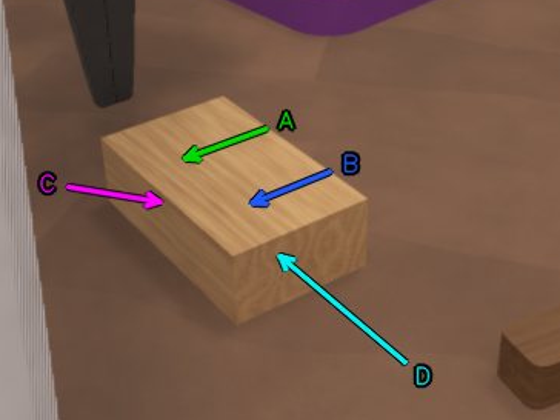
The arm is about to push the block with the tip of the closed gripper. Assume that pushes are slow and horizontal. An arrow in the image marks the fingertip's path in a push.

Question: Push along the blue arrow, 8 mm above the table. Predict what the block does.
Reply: It slides along with almost no turn.

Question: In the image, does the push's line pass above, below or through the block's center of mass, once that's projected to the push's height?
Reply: Through it

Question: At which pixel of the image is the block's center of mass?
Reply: [229, 199]

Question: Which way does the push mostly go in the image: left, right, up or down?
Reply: left

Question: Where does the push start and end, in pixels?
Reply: From [329, 171] to [252, 202]
